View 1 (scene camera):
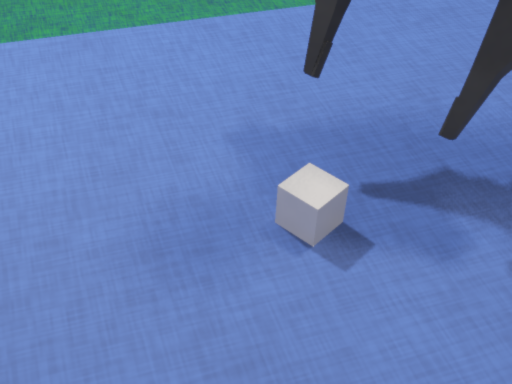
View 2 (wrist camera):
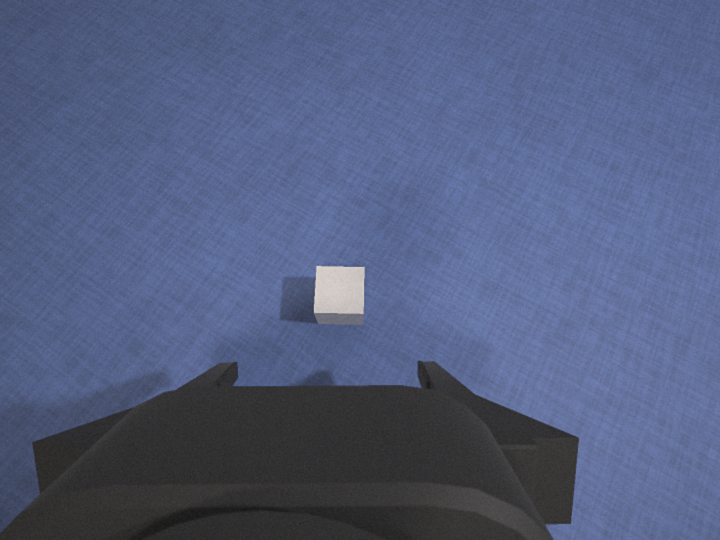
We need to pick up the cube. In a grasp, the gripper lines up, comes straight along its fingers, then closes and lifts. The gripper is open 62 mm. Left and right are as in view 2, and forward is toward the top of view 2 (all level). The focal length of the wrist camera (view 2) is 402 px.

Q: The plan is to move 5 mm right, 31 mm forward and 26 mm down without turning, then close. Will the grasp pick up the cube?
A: Yes

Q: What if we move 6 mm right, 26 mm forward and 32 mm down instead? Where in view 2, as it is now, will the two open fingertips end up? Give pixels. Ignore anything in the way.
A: (277, 318) and (417, 317)

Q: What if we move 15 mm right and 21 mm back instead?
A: (278, 436) and (467, 434)

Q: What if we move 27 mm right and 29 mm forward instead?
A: (320, 289) and (486, 289)

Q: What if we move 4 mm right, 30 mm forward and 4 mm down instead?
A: (259, 291) and (421, 290)

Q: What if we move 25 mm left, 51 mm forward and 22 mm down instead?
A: (208, 256) and (348, 256)

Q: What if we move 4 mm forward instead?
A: (239, 358) and (416, 357)
